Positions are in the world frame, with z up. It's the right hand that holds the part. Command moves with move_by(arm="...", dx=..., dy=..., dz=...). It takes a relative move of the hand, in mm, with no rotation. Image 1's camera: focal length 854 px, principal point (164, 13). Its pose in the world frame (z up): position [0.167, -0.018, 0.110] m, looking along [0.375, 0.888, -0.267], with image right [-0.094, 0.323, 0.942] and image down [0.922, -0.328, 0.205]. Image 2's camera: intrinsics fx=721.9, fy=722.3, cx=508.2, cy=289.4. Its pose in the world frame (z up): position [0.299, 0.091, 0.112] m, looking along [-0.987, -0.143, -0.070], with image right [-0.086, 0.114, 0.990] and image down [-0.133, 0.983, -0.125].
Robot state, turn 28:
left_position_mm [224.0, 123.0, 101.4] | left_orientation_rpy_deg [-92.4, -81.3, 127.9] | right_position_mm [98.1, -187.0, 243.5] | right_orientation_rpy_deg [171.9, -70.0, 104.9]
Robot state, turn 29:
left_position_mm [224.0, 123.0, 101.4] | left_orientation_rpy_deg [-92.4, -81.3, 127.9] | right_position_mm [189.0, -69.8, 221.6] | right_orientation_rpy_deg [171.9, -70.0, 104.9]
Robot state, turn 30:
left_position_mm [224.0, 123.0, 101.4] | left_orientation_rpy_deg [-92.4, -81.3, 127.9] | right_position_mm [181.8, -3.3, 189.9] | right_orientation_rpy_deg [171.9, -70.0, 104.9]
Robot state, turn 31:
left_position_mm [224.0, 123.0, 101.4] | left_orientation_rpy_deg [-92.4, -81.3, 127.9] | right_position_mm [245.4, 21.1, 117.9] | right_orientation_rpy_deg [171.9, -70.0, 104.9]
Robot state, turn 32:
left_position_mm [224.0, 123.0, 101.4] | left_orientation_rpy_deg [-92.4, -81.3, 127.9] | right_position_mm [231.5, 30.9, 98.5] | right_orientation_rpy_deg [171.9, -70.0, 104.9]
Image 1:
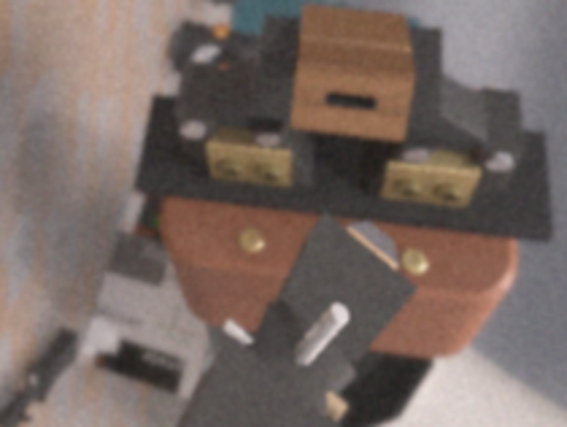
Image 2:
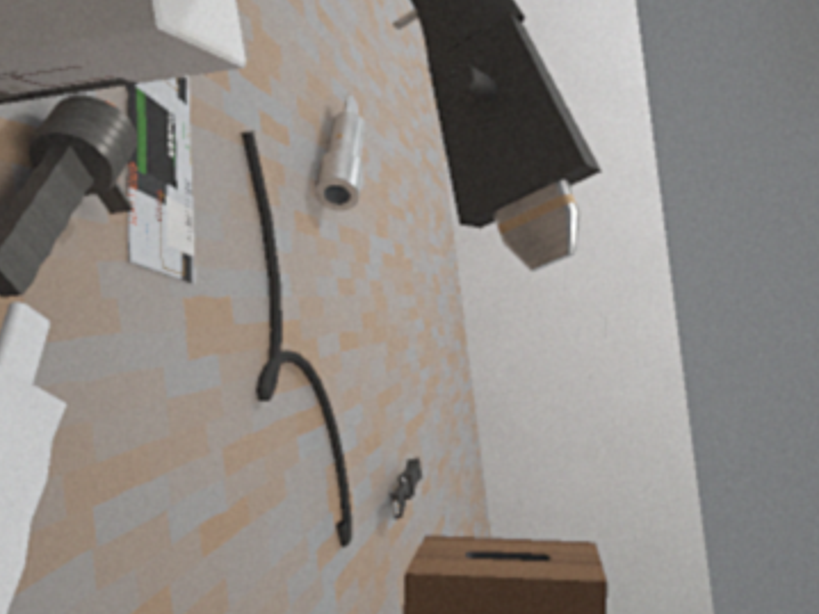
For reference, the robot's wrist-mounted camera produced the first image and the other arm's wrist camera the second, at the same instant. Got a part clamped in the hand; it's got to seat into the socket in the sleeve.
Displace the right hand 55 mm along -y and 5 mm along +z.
move_by(arm="right", dx=0.0, dy=-55.0, dz=5.0)

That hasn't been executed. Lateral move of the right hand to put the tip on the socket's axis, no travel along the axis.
move_by(arm="right", dx=-2.7, dy=-0.7, dz=-3.6)
